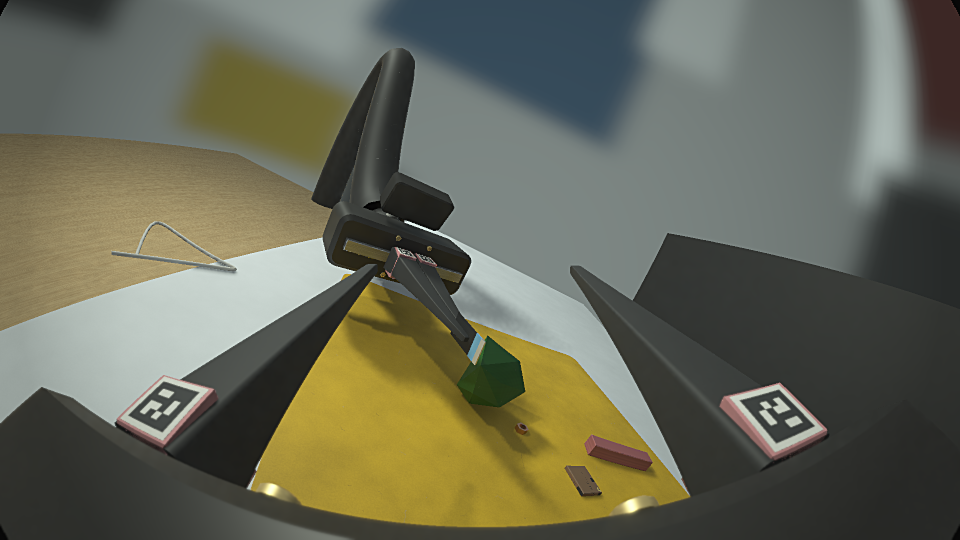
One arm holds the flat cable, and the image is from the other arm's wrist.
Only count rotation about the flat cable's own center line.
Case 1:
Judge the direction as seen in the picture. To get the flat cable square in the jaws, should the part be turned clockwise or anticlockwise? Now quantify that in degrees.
Clockwise, 7°
